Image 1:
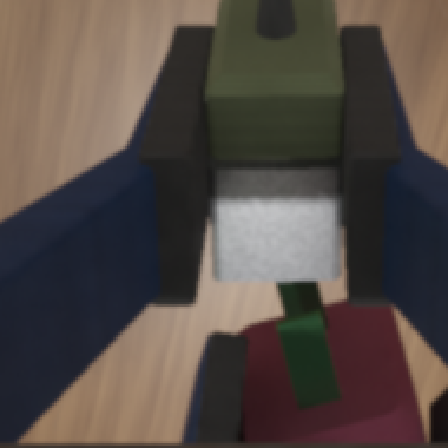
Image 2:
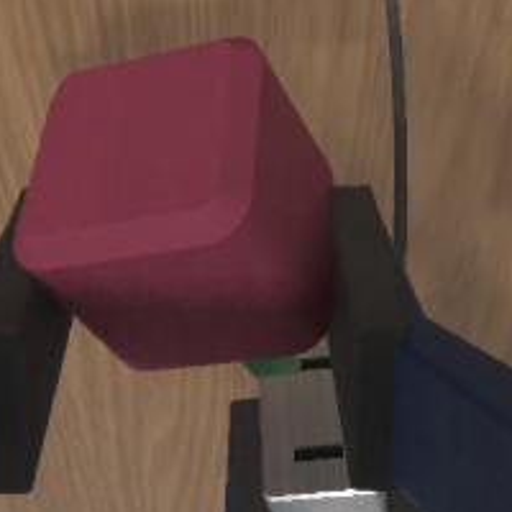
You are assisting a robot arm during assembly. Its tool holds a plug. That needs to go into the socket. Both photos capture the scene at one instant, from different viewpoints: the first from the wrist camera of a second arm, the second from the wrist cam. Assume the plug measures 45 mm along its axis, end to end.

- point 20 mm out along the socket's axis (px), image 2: (292, 338)

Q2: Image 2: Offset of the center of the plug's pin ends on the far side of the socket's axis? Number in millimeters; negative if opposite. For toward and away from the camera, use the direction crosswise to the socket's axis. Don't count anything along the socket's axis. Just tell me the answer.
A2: 4.7

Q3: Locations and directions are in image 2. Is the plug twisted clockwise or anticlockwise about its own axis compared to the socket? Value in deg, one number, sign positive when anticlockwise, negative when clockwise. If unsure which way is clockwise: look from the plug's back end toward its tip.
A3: -6

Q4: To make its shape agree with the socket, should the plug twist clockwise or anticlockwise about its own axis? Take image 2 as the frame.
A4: anticlockwise
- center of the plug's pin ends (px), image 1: (293, 283)

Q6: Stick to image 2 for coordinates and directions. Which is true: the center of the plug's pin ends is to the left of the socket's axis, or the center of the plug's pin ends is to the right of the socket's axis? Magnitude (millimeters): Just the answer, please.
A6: left, 0.9 mm
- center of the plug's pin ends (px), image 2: (281, 325)
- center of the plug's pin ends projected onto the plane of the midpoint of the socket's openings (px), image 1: (293, 193)
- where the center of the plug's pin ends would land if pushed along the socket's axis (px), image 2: (299, 378)
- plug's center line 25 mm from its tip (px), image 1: (326, 411)
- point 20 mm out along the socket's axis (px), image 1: (279, 332)
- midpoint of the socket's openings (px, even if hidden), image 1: (278, 215)
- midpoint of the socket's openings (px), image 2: (315, 406)

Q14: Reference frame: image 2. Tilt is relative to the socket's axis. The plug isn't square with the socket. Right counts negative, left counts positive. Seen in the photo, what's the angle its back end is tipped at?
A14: 11°

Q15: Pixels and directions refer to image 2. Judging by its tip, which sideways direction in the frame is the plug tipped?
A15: Right
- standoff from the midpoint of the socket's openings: 15.7 mm

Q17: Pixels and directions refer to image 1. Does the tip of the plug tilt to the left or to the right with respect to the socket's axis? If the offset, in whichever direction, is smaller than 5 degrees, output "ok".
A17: left

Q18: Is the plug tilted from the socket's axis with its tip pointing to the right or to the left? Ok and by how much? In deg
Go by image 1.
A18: left, 12 degrees
